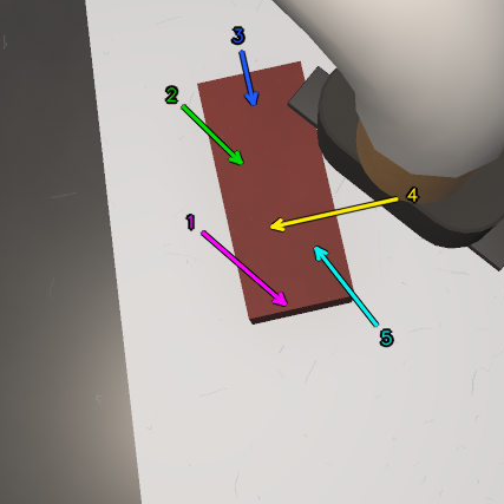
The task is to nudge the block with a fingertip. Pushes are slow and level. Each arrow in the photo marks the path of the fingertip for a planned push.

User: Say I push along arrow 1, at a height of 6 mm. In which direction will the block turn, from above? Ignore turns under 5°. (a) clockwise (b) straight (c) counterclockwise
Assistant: c
